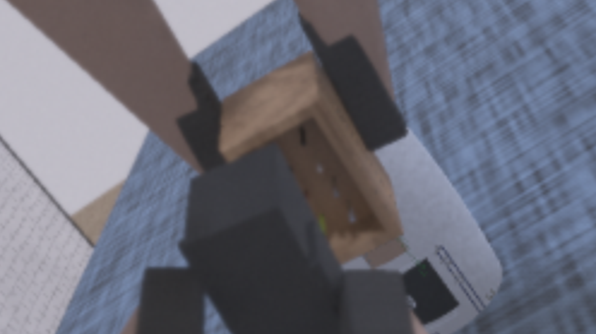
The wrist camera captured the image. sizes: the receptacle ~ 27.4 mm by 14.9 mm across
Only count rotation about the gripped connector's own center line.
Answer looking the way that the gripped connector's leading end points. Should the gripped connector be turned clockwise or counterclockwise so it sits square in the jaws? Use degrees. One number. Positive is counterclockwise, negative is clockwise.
-27.0
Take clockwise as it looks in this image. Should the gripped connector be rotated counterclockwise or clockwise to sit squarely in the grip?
clockwise
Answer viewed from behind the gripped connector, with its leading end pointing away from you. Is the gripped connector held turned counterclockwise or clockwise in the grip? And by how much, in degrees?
counterclockwise, 27.0 degrees
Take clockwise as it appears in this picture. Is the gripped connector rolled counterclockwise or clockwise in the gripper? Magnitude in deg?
counterclockwise, 27.0 degrees
